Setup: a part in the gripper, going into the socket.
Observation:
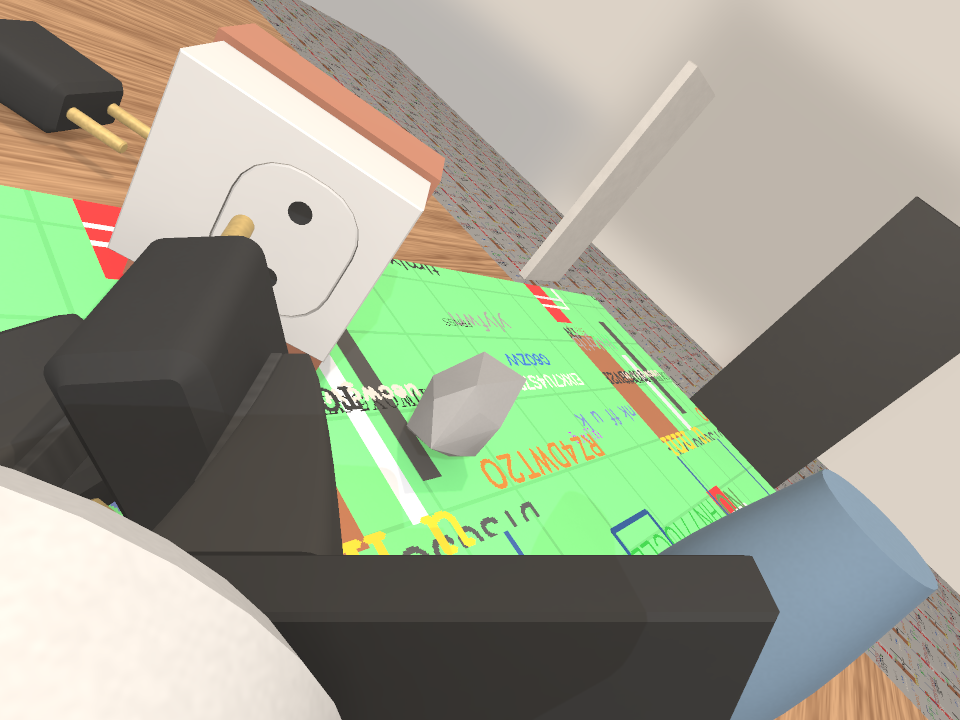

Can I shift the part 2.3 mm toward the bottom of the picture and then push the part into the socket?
No. Tilt the part's back end 5 degrees left and 4 degrees toward the top of the picture, pivoting on its tip. Turn it 35 degrees clockwise, as seen from its back end. Then make that move, and push it straight in.

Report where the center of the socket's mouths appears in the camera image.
(282, 246)

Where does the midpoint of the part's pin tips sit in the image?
(254, 268)

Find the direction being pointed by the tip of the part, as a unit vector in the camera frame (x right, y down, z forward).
[-0.10, -0.59, 0.80]

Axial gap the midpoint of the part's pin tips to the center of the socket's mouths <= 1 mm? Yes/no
No

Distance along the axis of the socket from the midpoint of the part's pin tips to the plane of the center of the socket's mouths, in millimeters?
18.1 mm

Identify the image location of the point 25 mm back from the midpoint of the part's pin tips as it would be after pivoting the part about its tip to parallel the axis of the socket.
(204, 330)

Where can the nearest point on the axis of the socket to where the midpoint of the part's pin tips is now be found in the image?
(256, 279)

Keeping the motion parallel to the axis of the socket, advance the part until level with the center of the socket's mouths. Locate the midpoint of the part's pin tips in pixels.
(280, 236)

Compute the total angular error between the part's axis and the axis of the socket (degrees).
6
